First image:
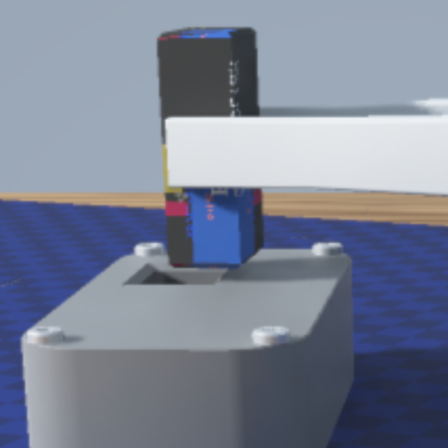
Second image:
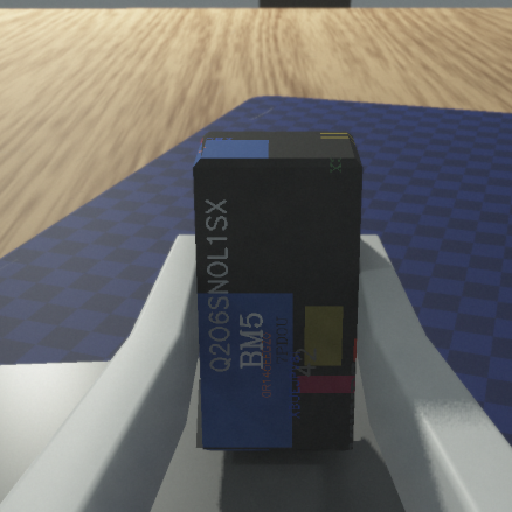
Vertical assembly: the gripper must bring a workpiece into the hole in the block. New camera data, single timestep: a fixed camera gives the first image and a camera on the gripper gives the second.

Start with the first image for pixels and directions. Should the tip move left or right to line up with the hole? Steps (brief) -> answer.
Tip at (217, 259), hole at (179, 273)
Gap along the axis ≈ 2.7 mm
Pushed straight in, it lands at (218, 273)
Its miss has a component of 38.5 px right
Scale that way ≈ 5.12 px/mm
Offset = 38.5 / 5.12 = 7.5 mm
Answer: Left
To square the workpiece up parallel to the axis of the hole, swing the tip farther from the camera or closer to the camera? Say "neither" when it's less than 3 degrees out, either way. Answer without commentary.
neither
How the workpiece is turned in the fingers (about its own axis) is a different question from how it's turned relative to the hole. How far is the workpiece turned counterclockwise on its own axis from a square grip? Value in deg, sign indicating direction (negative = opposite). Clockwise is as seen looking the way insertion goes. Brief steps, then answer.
Across its tip, its midline runs from (187, 259) to (248, 260)
Square in the fingers, that would run from (187, 259) to (248, 260)
So it's rolled about 0°
Answer: 0
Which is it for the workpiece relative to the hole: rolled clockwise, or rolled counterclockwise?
Clockwise
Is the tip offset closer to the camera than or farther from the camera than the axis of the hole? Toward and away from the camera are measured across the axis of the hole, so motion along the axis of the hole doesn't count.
Closer
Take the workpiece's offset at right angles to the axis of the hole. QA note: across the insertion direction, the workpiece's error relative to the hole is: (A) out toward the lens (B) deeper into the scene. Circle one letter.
A
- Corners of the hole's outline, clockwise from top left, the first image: (130, 283), (153, 263), (226, 263), (207, 283)
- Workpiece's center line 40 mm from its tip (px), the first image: (208, 49)
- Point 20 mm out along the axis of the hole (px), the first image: (174, 170)
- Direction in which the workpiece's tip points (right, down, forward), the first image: [0.02, 0.95, 0.30]
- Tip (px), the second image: (277, 423)
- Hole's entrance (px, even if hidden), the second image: (275, 408)
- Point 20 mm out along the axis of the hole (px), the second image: (275, 295)
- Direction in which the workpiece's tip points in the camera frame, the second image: [0.00, 0.95, 0.31]
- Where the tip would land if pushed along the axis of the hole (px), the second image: (277, 439)
